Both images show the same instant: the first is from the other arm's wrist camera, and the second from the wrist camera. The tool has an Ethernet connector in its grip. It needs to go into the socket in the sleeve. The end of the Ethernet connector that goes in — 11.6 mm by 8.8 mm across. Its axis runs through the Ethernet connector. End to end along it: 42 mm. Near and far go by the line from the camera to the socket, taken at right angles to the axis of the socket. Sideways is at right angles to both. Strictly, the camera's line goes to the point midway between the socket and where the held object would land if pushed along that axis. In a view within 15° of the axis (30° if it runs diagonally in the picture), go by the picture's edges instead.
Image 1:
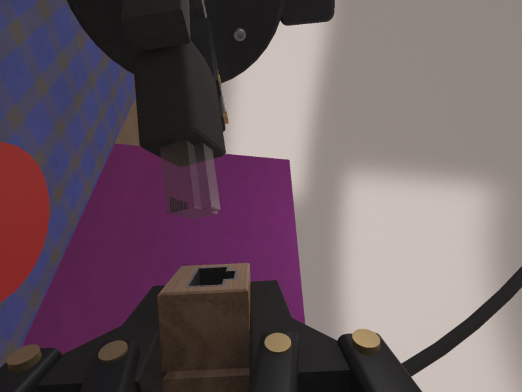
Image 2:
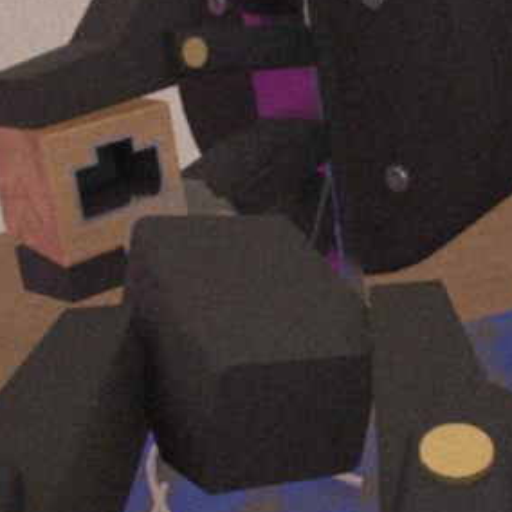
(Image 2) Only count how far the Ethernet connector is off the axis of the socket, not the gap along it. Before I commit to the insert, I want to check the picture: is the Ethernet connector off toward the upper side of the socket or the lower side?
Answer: It's off toward the lower side in the picture.
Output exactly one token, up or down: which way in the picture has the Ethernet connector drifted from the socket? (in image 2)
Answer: down
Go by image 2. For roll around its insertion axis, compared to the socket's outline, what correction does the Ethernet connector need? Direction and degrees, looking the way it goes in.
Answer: Counterclockwise 15°
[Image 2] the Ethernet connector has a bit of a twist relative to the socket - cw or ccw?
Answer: cw
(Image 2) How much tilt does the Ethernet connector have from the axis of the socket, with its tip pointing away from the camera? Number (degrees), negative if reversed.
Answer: +11
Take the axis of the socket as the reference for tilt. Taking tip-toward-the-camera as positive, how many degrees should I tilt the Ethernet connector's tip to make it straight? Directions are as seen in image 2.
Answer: 11 degrees
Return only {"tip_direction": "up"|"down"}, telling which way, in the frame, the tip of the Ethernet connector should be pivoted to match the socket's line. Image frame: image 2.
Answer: {"tip_direction": "down"}
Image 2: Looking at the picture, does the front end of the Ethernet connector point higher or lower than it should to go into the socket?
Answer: higher
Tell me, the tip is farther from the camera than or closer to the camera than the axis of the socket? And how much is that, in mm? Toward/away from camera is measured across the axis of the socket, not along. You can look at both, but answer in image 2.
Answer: 1.5 mm farther
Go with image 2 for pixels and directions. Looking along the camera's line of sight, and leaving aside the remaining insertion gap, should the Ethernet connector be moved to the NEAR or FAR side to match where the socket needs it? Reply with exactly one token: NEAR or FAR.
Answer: NEAR
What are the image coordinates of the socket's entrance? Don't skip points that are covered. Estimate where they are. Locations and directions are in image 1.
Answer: (209, 275)
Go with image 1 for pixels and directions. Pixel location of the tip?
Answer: (193, 213)
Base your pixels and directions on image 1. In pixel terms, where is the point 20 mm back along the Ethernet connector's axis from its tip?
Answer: (184, 132)
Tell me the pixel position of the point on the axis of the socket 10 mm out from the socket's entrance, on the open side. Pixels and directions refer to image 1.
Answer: (207, 232)
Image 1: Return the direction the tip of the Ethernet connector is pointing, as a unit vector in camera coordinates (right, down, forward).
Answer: [0.16, 0.96, -0.23]
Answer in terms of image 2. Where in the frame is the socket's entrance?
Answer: (120, 181)
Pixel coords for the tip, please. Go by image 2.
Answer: (175, 220)
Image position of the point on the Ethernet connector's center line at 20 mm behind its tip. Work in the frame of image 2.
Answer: (219, 295)
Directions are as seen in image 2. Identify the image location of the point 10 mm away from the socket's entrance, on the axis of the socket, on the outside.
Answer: (156, 193)
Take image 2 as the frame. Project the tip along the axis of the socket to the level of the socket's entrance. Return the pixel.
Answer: (123, 201)
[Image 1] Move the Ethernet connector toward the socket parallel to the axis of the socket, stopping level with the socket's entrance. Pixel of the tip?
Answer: (197, 276)
